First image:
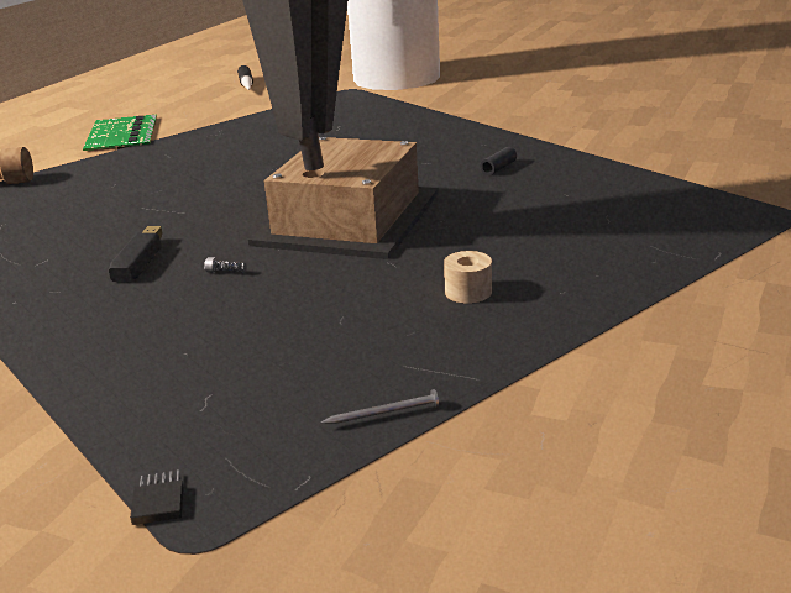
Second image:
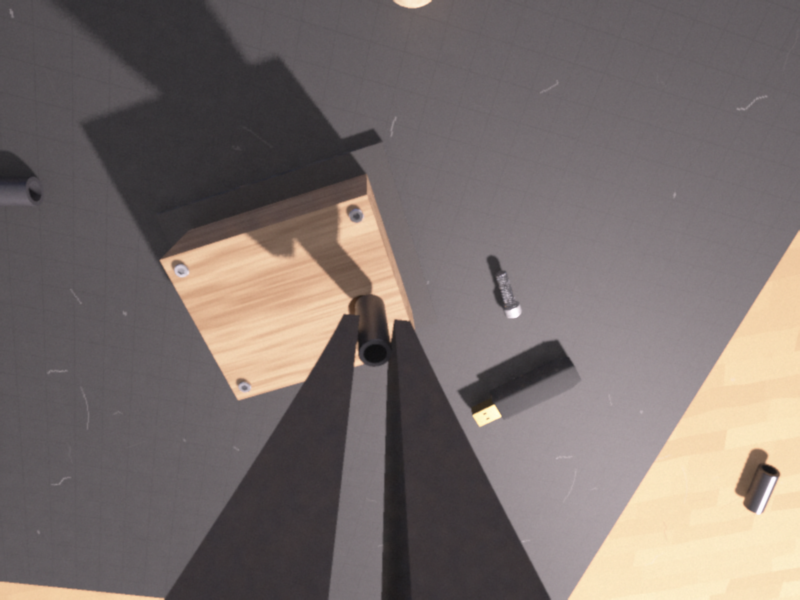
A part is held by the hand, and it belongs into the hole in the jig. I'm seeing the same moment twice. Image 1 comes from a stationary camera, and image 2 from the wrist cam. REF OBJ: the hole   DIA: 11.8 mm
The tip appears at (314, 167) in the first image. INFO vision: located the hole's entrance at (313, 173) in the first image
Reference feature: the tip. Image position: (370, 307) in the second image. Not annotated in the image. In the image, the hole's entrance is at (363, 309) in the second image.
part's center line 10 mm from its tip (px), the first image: (310, 149)
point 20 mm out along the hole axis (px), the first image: (309, 138)
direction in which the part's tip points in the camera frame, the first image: [0.14, 0.87, 0.47]
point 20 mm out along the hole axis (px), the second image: (363, 337)
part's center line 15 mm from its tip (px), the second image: (372, 330)
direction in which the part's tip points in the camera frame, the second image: [-0.11, -0.50, 0.86]
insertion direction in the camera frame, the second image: [-0.06, -0.44, 0.89]
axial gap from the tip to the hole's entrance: 0.0052 m
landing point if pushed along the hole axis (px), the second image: (370, 300)
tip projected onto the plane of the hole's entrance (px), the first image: (315, 176)

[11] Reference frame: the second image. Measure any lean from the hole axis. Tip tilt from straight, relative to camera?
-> 4° toward the camera.

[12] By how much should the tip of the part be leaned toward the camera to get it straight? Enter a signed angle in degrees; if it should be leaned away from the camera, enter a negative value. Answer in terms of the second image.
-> -4°

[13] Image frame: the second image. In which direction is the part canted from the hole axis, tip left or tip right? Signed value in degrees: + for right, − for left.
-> -3

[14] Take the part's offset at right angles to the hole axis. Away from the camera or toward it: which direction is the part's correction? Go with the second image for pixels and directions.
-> Away from the camera.

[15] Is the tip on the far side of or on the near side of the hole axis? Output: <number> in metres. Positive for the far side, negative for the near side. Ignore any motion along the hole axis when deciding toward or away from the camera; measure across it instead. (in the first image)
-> -0.0041

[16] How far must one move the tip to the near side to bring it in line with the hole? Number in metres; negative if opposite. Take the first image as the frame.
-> -0.0041

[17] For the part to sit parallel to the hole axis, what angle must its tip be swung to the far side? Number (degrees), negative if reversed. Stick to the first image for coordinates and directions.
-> +1
